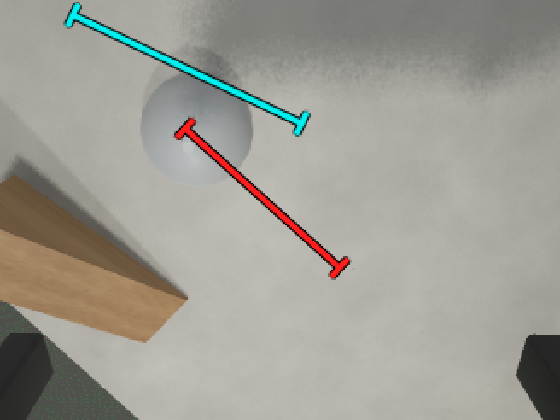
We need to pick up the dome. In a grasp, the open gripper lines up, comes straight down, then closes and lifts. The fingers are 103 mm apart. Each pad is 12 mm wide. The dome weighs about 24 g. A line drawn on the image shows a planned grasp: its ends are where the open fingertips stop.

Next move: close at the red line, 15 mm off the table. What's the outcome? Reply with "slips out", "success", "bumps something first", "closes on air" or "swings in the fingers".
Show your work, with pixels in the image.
Open fingertips: (185, 128) and (339, 267)
Way in: a finger hits the dome at (175, 136).
Answer: bumps something first
